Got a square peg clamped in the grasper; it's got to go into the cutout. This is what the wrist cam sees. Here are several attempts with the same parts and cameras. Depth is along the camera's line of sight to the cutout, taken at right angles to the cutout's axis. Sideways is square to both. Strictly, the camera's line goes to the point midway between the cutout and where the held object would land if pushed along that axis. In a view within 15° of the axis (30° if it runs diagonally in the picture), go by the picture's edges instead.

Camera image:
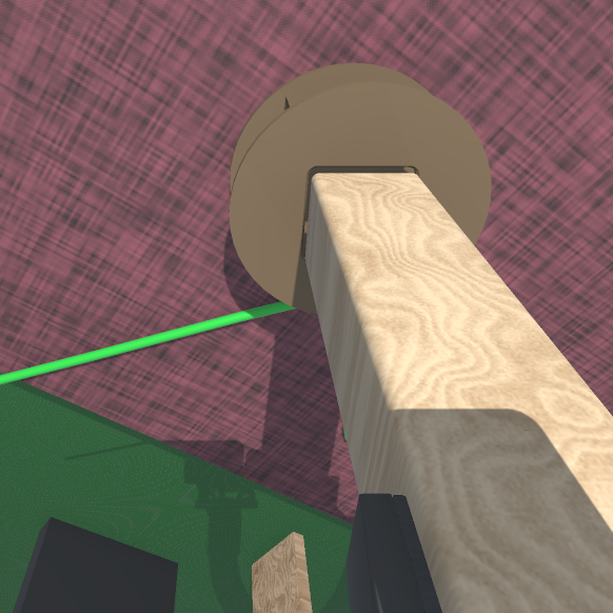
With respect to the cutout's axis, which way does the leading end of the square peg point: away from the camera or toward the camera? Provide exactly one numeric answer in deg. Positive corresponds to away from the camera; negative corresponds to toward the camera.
0
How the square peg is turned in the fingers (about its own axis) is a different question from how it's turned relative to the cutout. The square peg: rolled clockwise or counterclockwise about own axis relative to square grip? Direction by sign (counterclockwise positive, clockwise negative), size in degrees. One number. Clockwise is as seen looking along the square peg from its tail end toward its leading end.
0
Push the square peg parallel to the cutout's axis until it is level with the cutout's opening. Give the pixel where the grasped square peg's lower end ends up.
(357, 216)
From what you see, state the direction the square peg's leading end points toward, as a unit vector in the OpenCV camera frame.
[0.00, -0.49, 0.87]

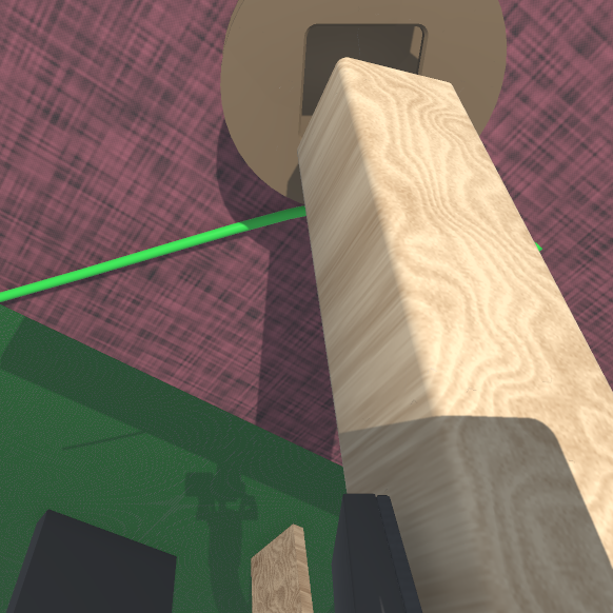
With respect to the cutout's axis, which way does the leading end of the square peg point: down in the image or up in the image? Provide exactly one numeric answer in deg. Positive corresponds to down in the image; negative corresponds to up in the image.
-20
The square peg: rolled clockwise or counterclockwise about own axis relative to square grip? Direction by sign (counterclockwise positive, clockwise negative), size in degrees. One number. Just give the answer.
-15
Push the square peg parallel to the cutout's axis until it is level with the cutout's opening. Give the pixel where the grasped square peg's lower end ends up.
(359, 106)
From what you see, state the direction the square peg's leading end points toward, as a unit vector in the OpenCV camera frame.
[-0.01, -0.75, 0.66]

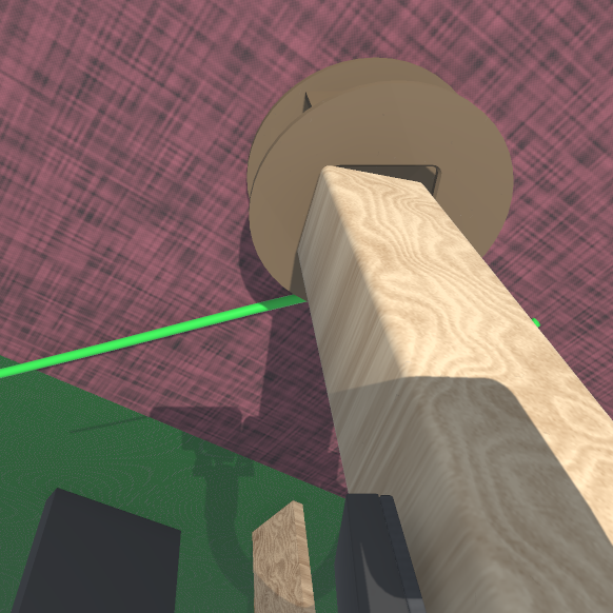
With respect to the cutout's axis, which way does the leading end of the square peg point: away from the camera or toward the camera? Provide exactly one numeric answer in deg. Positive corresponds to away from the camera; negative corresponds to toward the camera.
3
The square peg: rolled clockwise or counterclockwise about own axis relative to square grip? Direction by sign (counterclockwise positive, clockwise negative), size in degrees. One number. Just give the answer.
-11
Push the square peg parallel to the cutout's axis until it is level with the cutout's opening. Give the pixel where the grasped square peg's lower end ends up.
(356, 216)
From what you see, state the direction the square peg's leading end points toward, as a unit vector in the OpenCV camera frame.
[0.00, -0.49, 0.87]

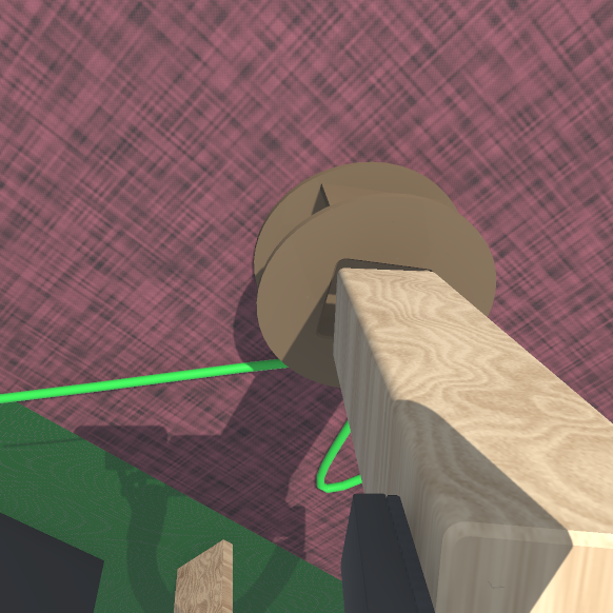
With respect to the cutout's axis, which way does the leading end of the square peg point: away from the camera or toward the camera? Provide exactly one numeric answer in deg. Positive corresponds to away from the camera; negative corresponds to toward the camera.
20
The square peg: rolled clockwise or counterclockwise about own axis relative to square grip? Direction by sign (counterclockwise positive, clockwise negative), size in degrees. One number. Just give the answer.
-1
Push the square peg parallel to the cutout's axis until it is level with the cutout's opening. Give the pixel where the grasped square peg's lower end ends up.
(378, 302)
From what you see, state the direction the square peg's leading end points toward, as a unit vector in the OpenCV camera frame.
[0.10, -0.17, 0.98]

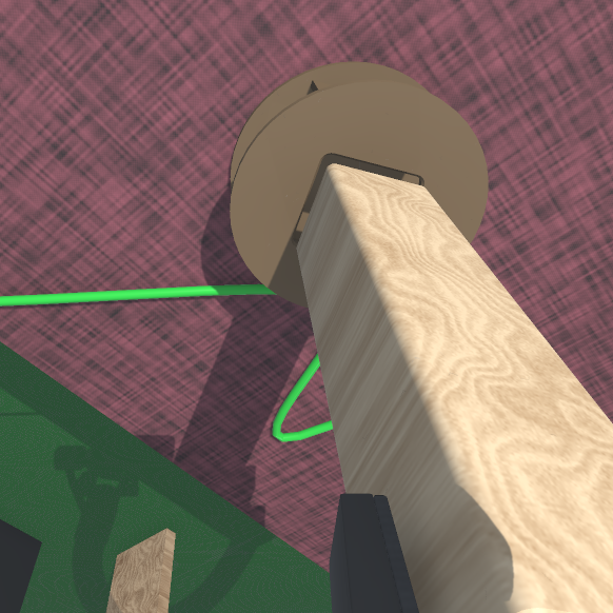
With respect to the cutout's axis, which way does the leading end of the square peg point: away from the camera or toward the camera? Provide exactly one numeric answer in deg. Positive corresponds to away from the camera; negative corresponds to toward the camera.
0
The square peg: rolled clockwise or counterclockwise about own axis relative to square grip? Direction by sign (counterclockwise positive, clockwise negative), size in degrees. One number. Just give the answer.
-15
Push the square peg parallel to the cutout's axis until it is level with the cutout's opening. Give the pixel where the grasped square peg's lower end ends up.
(355, 213)
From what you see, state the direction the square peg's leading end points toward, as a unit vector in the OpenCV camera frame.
[0.00, -0.49, 0.87]

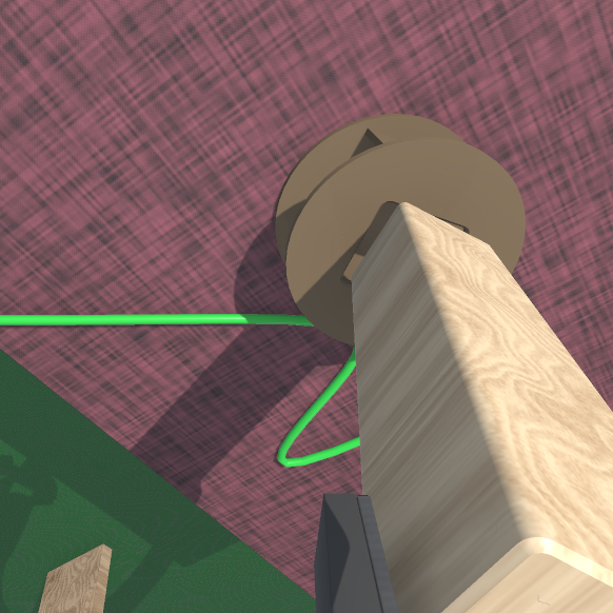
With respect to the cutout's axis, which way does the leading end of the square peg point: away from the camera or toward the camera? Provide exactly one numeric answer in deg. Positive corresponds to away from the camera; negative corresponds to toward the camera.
15
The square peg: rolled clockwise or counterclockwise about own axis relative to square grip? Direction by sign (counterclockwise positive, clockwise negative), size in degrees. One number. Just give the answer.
-25
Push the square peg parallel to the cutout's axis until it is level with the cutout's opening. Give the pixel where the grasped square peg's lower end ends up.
(407, 249)
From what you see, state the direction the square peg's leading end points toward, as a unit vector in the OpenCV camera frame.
[0.19, -0.35, 0.92]

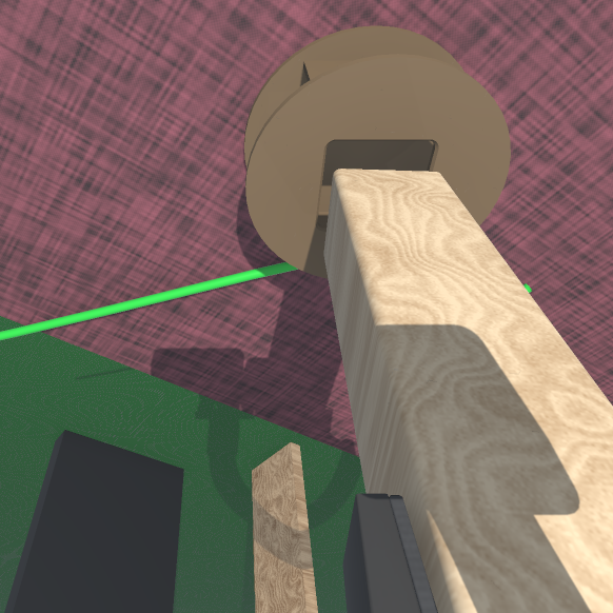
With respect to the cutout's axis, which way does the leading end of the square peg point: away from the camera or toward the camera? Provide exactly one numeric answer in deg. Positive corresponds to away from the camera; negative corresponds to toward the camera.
9
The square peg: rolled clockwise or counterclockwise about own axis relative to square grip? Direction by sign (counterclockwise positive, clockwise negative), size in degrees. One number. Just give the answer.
-1
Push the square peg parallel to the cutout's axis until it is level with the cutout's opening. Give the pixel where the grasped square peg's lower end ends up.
(374, 202)
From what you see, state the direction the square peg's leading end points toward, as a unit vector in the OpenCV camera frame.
[0.06, -0.50, 0.87]

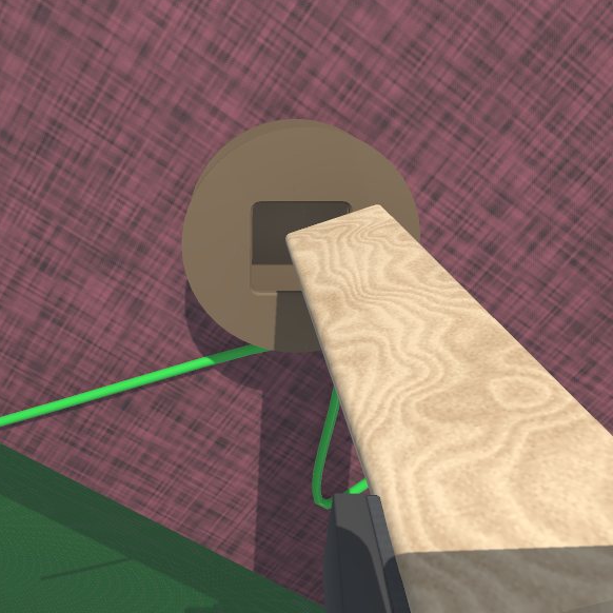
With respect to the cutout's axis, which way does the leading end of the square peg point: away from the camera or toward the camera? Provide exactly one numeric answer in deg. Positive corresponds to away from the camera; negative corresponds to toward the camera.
-3
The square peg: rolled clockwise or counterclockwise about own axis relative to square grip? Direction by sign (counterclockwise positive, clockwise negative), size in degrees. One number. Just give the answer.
19
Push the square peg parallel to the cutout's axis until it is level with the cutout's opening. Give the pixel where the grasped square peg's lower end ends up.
(338, 251)
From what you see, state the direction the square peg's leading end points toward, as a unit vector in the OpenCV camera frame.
[-0.03, -0.35, 0.94]
